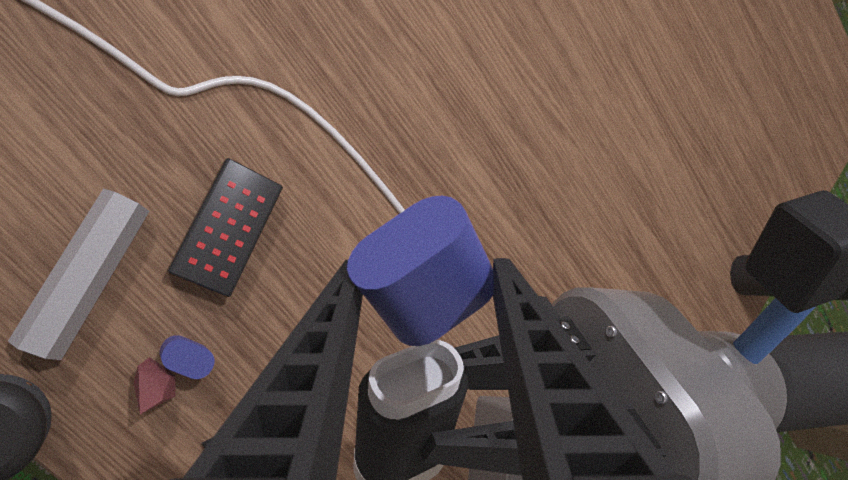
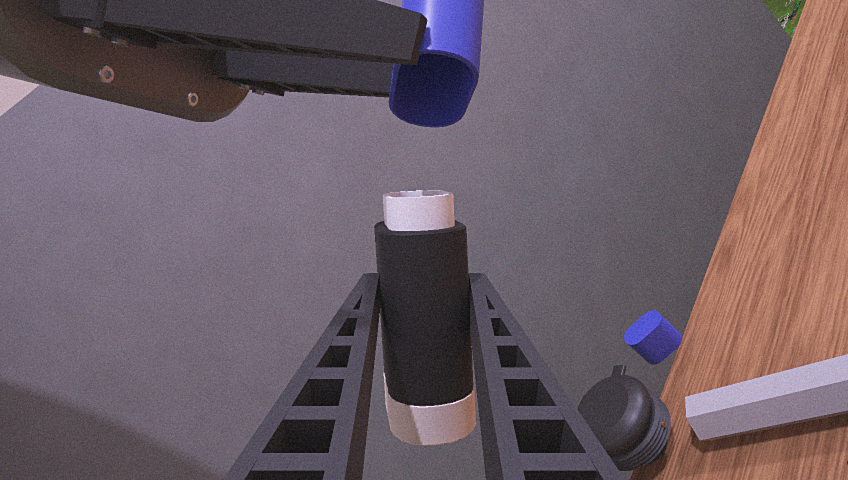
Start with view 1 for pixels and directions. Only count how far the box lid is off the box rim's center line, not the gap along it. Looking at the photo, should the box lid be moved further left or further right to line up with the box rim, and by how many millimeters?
Further left, 3.3 mm
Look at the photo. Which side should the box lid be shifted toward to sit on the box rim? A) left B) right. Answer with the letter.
A
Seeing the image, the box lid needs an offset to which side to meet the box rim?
The left
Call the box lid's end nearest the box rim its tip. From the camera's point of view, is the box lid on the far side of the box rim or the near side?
The far side
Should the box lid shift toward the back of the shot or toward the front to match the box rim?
Toward the front
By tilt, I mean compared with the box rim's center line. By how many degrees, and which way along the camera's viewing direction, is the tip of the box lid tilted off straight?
7° away from the camera
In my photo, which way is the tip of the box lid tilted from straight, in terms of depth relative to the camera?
Away from the camera
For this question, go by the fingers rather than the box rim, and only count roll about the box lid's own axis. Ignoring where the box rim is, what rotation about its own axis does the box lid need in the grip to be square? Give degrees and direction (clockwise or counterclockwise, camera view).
28° clockwise
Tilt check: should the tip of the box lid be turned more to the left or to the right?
left
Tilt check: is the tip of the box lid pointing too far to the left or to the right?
right
